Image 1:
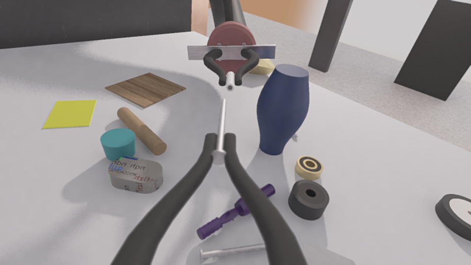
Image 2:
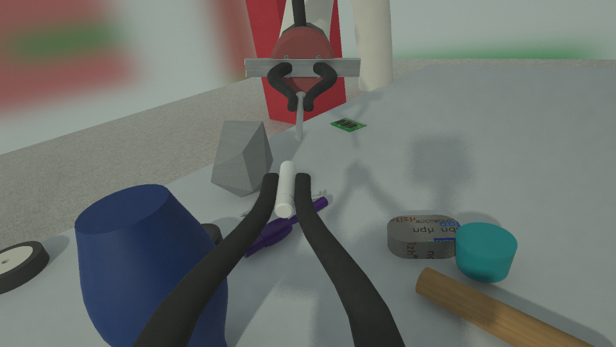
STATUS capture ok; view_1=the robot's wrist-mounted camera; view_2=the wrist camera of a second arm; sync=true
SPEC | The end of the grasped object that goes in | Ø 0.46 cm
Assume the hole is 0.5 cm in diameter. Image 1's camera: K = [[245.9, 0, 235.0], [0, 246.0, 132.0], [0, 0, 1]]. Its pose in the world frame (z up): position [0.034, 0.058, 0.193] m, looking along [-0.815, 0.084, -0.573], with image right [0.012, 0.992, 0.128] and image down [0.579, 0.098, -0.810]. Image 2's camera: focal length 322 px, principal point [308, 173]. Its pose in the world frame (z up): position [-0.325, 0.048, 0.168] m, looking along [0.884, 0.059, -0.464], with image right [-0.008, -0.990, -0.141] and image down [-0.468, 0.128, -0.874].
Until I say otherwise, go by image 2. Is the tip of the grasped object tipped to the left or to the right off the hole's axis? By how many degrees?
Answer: Left, 0.1 deg
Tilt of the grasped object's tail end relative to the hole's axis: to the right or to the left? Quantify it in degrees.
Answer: Right, 0.1 deg
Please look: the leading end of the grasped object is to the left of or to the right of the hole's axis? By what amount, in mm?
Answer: Right, 4.4 mm
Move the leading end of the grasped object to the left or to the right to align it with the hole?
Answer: Left
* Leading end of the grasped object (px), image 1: [224, 98]
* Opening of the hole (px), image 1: [230, 87]
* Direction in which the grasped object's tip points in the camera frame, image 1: [0.00, -0.53, 0.85]
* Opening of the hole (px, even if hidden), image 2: [288, 167]
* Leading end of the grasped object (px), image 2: [298, 141]
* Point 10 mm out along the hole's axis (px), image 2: [289, 157]
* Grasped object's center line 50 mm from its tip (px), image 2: [300, 111]
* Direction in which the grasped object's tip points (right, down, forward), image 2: [0.00, 0.52, -0.85]
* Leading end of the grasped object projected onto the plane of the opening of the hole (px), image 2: [297, 164]
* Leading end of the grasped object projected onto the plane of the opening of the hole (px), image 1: [225, 86]
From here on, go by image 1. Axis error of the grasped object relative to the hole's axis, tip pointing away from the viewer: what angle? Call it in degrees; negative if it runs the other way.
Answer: -0.4
